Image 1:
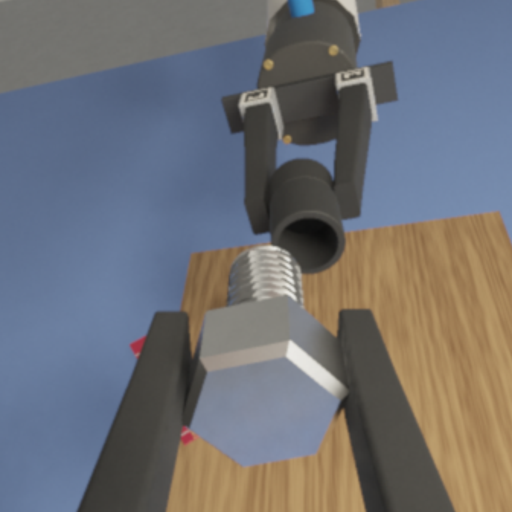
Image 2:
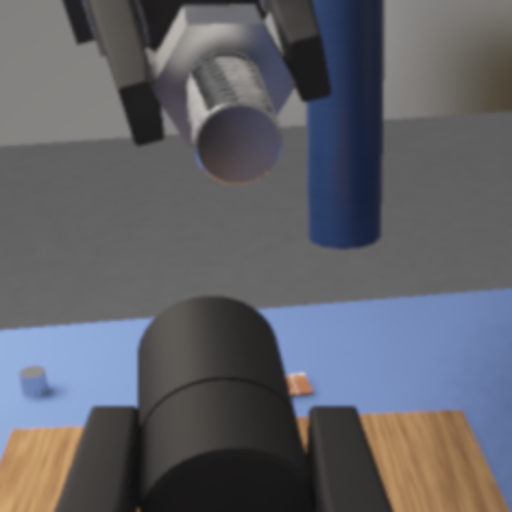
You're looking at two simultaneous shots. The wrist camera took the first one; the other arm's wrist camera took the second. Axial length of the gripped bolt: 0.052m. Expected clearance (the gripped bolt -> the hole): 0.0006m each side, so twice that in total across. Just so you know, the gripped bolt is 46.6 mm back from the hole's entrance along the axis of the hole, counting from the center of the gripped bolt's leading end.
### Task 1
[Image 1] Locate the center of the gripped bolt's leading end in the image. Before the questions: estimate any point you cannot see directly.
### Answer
(264, 275)
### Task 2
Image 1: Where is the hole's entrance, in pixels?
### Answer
(308, 244)
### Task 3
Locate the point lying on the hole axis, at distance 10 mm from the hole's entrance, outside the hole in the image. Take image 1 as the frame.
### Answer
(310, 260)
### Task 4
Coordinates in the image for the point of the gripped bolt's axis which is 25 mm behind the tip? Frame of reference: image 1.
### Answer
(264, 331)
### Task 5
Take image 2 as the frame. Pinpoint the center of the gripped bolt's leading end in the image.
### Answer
(238, 145)
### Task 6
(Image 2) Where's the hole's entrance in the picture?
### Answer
(208, 355)
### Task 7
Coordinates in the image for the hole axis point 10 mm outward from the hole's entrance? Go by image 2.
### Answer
(204, 326)
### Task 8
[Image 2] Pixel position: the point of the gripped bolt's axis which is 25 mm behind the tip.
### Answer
(227, 102)
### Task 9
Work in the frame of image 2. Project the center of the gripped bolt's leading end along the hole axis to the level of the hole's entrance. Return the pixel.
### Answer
(266, 245)
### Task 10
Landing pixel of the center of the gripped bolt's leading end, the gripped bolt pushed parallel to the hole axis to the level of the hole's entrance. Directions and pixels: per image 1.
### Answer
(263, 194)
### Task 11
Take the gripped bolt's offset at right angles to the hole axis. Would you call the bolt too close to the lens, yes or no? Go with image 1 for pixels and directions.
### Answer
Yes
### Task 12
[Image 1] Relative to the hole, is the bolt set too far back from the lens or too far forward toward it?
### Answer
Too far forward toward the lens, 20.6 mm.
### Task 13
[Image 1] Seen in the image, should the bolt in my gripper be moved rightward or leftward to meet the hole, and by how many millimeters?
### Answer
Rightward, 13.8 mm
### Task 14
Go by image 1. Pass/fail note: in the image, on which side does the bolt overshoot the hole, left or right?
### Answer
Left
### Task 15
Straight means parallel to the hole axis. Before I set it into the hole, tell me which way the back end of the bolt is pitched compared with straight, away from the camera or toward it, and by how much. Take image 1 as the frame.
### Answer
Toward the camera by 2.4°
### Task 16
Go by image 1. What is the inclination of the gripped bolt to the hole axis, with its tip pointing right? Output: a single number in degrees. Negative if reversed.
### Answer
0.5
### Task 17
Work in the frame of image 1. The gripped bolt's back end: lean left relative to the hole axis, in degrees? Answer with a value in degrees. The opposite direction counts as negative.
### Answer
0.5
